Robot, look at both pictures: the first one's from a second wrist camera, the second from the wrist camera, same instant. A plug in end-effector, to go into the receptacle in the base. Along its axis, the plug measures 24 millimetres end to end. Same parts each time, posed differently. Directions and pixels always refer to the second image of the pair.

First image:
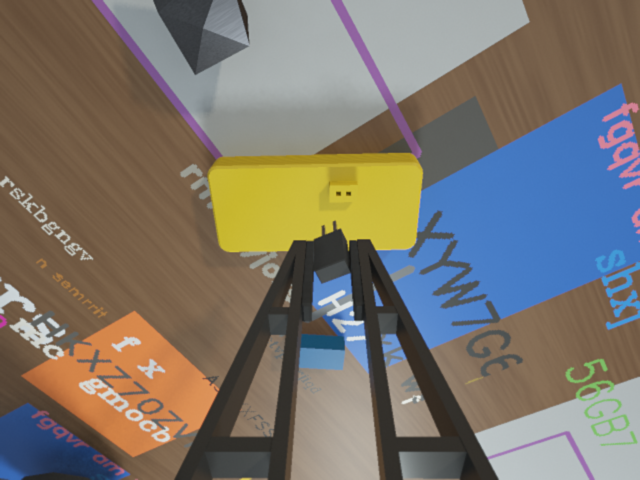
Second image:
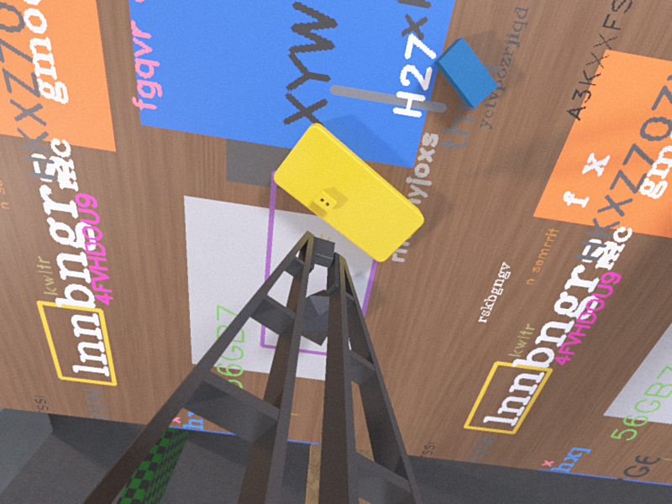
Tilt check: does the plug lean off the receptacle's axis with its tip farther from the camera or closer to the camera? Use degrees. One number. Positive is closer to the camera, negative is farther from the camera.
-1
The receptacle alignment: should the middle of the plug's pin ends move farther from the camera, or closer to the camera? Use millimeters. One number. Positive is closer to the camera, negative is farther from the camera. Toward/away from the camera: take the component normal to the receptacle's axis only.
+5.4
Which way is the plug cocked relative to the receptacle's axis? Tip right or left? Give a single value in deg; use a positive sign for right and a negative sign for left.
+2
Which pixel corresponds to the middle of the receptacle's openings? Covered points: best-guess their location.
(324, 202)
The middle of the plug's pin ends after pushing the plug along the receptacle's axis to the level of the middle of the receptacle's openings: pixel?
(328, 213)
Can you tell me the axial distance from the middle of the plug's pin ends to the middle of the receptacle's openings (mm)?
29.2 mm

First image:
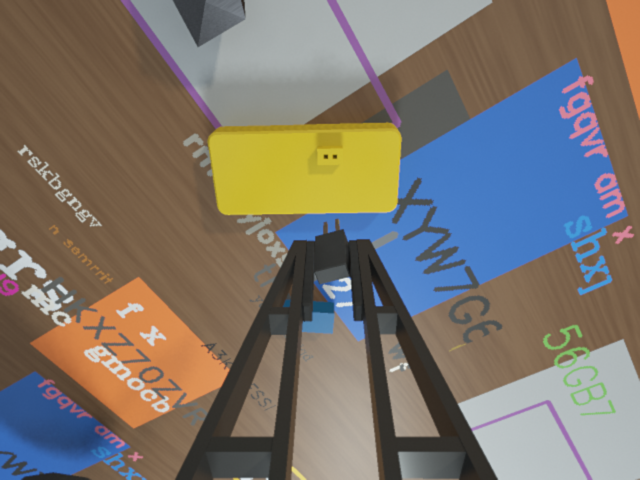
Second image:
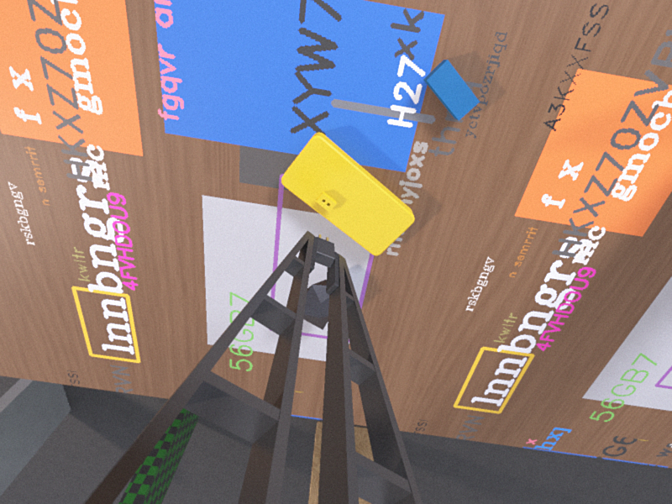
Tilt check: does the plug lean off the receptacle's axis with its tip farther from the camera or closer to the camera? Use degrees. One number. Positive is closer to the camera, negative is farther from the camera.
-6
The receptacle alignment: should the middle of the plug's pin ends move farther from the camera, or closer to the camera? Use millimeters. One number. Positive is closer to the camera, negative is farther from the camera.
-3.6
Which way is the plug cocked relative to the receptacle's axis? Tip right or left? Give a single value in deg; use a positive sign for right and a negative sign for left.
-3
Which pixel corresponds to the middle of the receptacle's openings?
(326, 202)
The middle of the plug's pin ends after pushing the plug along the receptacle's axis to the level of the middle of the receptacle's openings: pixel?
(330, 197)
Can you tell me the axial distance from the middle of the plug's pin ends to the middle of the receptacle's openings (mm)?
51.1 mm

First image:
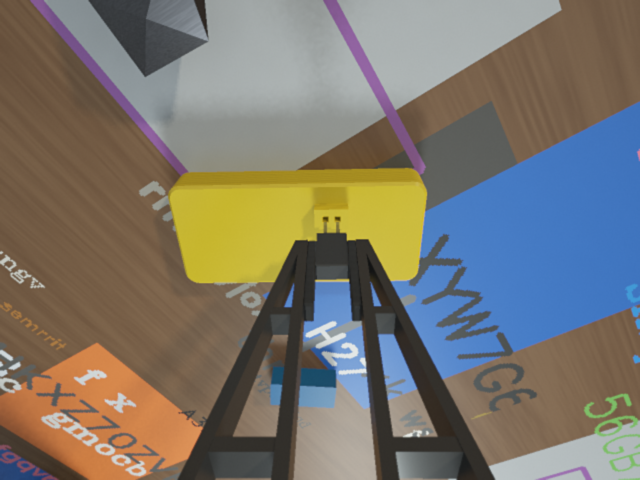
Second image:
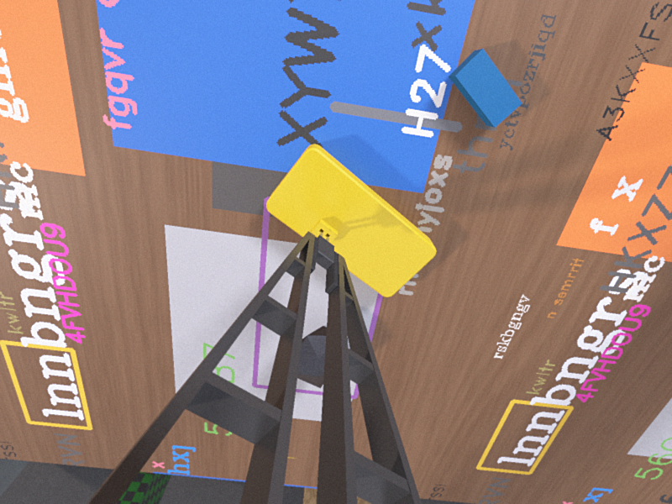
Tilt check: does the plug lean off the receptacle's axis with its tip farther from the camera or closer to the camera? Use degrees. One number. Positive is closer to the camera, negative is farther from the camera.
0
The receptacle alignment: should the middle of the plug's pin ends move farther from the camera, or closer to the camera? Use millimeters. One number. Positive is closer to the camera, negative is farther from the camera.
0.0
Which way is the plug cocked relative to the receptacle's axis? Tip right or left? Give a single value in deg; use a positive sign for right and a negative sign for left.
0
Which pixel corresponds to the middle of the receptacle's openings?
(324, 233)
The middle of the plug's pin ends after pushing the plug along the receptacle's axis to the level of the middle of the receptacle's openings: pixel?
(324, 233)
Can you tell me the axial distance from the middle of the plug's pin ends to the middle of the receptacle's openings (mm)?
2.5 mm
